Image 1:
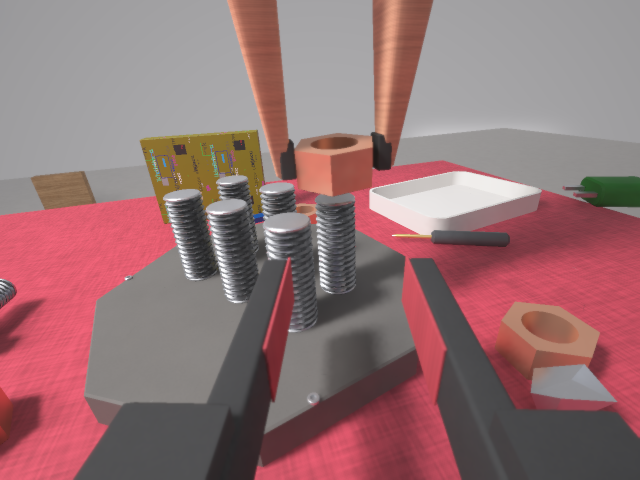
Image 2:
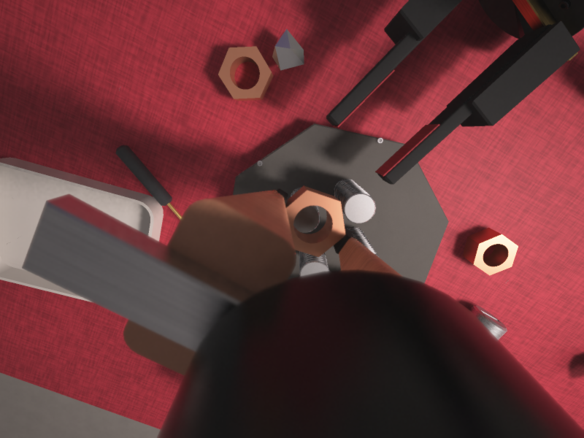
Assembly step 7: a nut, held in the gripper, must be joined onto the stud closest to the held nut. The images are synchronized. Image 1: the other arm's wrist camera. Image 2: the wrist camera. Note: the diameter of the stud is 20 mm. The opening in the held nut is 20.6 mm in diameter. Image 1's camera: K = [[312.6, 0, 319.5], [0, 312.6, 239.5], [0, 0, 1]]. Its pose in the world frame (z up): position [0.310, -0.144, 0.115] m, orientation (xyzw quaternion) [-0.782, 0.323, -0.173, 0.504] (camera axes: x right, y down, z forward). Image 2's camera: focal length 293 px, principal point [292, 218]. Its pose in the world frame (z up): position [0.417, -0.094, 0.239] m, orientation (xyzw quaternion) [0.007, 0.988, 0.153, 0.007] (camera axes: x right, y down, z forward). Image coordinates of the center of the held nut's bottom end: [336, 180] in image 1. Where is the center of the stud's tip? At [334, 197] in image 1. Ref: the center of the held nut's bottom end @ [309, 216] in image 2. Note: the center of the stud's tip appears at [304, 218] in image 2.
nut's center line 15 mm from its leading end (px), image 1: [334, 147]
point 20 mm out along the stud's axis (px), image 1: [333, 154]
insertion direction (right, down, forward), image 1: [0.06, 0.90, 0.43]
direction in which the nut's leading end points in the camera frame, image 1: [0.07, 0.85, 0.52]
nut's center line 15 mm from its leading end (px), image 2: [312, 223]
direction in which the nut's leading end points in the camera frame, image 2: [-0.07, -0.24, 0.97]
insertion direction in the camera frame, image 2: [0.01, -0.30, 0.95]
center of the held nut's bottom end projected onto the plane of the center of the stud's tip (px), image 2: [308, 212]
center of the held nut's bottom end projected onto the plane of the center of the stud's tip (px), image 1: [336, 200]
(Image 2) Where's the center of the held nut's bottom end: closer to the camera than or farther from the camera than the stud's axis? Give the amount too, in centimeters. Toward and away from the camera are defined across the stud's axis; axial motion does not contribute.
closer, 0.35 cm
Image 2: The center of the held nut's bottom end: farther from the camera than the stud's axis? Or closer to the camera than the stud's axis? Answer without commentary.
closer
